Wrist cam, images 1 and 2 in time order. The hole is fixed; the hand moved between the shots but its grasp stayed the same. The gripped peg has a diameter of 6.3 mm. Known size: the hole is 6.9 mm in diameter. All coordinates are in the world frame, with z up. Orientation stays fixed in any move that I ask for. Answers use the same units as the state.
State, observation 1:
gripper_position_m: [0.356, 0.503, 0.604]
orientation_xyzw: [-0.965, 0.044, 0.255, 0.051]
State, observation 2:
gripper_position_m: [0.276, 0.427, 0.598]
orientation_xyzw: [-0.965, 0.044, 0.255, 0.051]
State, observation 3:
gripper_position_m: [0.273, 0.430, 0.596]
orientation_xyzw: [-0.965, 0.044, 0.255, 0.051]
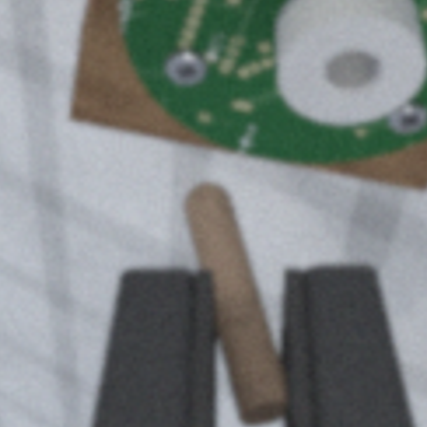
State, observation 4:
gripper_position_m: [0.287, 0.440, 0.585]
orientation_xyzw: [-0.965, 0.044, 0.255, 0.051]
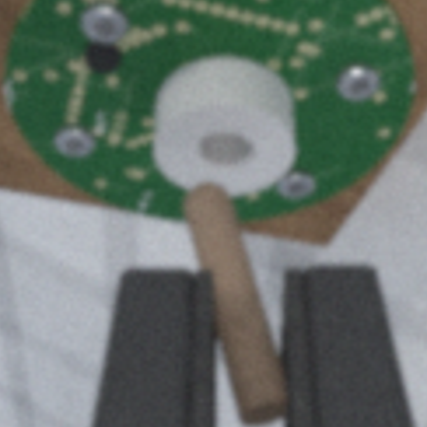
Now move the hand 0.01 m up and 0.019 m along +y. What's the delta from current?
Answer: [0.000, 0.019, 0.010]
